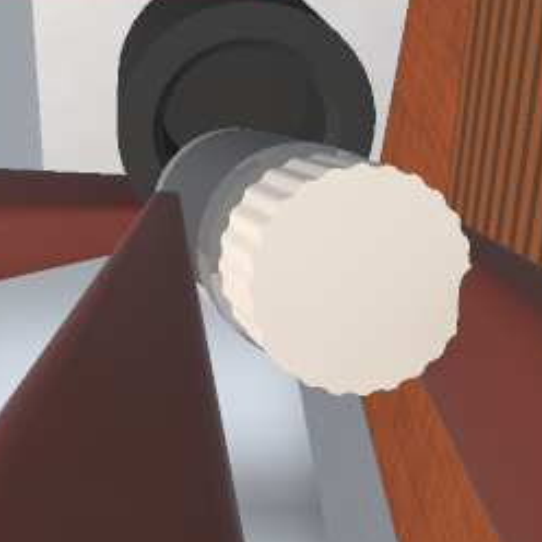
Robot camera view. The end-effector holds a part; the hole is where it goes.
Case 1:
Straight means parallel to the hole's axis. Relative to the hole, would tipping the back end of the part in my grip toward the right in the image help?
No

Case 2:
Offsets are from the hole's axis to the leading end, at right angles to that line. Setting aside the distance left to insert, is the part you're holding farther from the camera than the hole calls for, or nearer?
Farther

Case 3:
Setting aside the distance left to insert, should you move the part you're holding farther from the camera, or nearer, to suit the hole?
Nearer

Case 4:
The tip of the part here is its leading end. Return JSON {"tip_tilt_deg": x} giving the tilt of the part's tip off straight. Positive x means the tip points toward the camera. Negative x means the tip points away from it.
{"tip_tilt_deg": -11}

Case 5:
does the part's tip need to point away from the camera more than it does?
no

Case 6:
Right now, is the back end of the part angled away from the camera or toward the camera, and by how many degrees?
Toward the camera, 11 degrees

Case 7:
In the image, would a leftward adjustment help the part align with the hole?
No
